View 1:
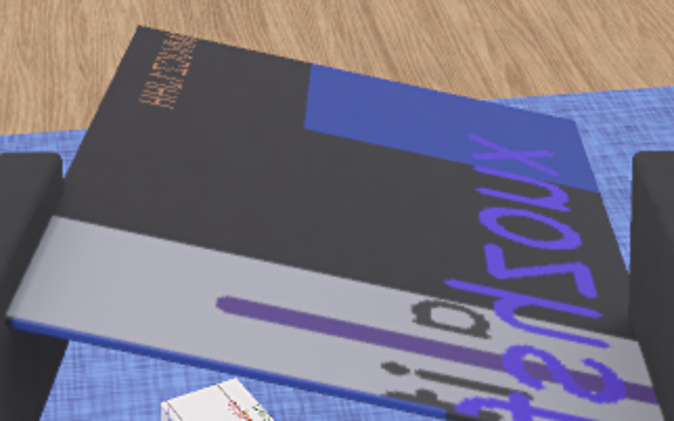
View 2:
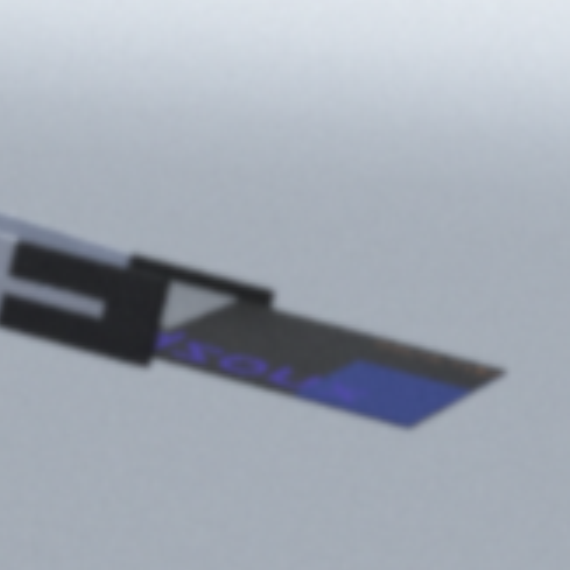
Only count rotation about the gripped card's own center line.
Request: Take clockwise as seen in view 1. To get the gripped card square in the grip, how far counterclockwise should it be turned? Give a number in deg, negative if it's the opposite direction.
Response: 12.9
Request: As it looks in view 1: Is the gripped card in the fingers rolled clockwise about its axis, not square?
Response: Yes
